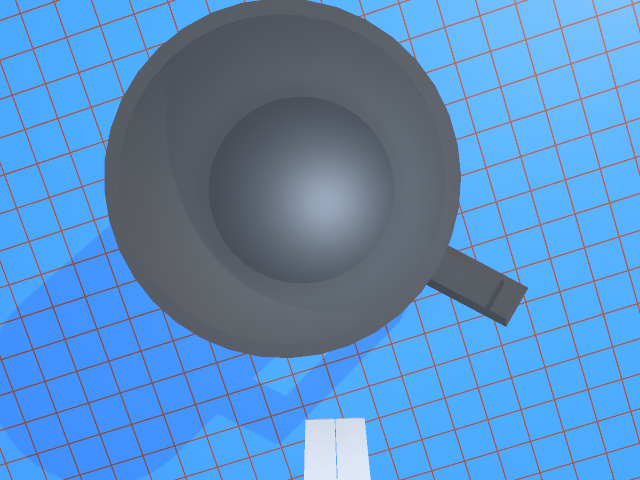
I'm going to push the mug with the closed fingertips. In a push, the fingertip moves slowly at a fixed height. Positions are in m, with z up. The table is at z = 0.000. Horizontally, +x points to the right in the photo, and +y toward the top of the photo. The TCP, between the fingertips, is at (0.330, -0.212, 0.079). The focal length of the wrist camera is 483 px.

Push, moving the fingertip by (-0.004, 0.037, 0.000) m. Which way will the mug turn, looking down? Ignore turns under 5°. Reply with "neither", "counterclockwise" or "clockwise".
neither
